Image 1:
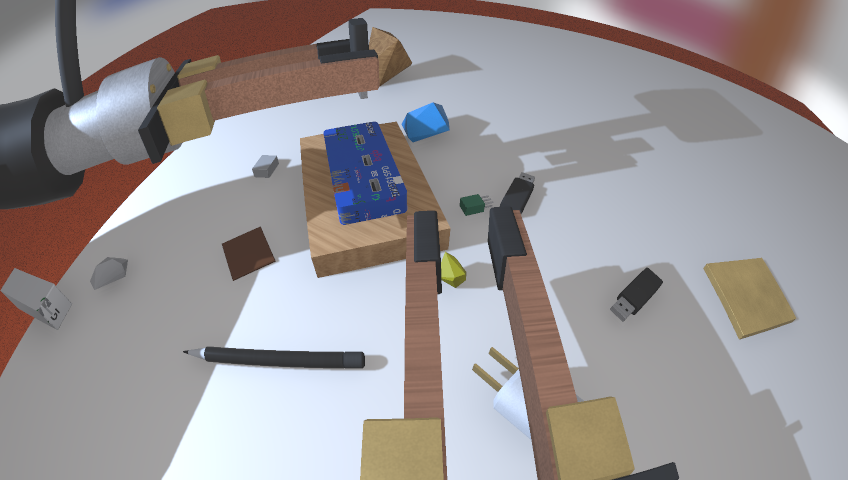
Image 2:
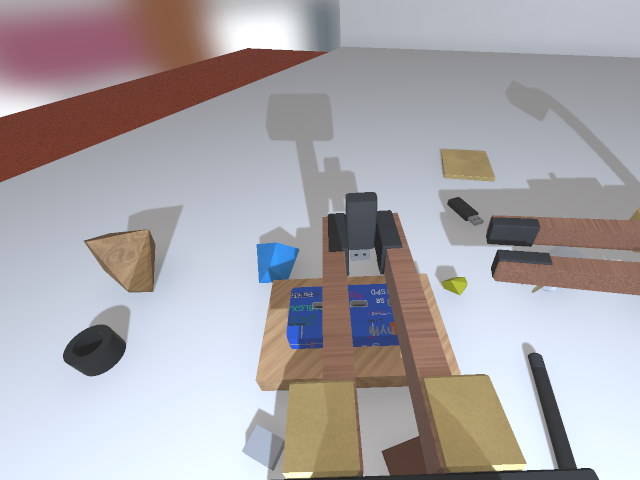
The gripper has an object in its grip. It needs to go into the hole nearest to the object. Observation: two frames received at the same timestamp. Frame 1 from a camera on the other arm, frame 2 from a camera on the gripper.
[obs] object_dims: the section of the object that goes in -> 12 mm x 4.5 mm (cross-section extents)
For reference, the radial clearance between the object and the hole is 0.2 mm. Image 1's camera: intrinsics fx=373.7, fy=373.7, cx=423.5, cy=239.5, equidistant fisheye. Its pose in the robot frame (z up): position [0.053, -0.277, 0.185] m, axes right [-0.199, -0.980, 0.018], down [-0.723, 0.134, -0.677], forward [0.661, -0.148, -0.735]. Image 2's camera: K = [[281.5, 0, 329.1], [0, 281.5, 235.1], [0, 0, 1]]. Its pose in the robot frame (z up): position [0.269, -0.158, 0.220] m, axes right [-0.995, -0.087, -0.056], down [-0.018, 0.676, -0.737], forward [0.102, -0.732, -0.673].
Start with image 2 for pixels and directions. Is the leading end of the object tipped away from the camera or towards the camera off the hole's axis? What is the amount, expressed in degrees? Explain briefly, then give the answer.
If it were straight, the object would be seen about 43° from end-on
It's seen about 43° from end-on
Its upper end leans 43 - 43 = 0°
Final answer: 0°
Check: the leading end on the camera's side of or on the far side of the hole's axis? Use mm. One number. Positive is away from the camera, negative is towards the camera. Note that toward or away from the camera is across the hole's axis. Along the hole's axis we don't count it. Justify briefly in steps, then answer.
Image 2: leading end at (359, 258), hole at (358, 303)
Image 1: leading end at (362, 95), hole at (367, 160)
Let g be the gap along the axis, d the offset away from image 2's camera, and s the offset to the right in image 2
s ≈ 0.1 mm
In image 2 it looks 28.6 mm out along the axis: 0.56 g + 0.83 d = 28.6
In image 1 it looks 41.1 mm out along the axis: 0.82 g + 0.01 d - 0.57 s = 41.1
Solving: g = 50.2 mm, d = 0.6 mm
Final answer: +0.6
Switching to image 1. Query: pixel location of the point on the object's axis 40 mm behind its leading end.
(358, 33)
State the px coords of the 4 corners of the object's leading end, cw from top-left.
(357, 91), (364, 90), (367, 98), (360, 99)
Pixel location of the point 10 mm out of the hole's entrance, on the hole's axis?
(365, 148)
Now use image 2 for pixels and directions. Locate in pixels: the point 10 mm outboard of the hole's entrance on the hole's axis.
(358, 295)
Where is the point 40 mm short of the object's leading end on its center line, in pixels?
(361, 208)
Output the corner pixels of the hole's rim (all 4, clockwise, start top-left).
(350, 301), (366, 300), (367, 306), (350, 306)
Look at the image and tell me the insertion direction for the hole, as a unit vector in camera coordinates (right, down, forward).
[0.06, 0.74, 0.67]
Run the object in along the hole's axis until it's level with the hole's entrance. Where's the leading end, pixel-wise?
(358, 302)
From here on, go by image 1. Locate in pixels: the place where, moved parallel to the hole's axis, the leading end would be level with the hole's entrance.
(368, 160)
